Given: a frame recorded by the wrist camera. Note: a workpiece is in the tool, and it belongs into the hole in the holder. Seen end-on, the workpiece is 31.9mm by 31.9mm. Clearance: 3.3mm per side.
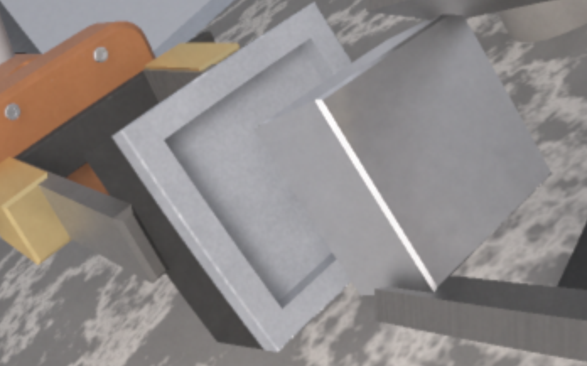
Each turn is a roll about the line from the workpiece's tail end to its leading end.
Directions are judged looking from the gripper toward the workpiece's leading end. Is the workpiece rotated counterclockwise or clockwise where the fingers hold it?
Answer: Counterclockwise
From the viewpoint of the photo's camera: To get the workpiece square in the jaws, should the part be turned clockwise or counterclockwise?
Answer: Clockwise
